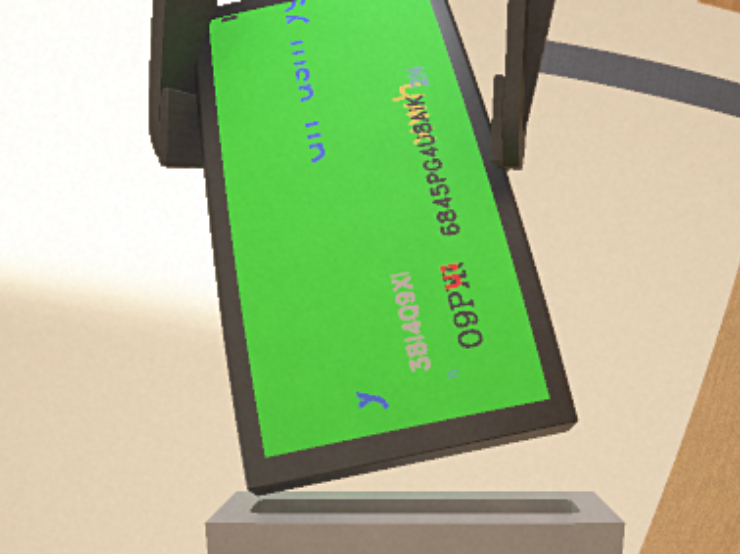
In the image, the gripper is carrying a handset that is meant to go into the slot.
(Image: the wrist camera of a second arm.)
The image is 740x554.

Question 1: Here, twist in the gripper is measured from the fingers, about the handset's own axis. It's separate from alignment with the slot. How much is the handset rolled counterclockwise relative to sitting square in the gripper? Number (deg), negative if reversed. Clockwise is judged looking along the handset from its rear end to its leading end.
10

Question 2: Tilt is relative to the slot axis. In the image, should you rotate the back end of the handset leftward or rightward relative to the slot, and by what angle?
Rightward, 12°

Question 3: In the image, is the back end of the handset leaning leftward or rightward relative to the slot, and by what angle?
Leftward, 12°

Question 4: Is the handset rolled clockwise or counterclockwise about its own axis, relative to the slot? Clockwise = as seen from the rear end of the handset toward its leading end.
counterclockwise

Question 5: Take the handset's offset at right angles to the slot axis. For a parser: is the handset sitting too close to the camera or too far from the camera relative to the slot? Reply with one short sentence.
It is too close to the camera.

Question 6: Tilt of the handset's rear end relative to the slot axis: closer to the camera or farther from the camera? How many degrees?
farther, 21°

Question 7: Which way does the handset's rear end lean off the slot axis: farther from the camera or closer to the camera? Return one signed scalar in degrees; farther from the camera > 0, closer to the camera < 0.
21

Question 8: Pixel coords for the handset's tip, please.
[414, 459]

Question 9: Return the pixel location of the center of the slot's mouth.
[415, 506]

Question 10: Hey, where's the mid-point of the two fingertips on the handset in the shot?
[334, 163]

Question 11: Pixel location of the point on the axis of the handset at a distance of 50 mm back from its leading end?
[361, 215]

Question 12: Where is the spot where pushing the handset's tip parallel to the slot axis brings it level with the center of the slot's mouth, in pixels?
[414, 512]

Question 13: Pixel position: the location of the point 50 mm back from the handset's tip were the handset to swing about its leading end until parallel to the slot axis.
[414, 176]
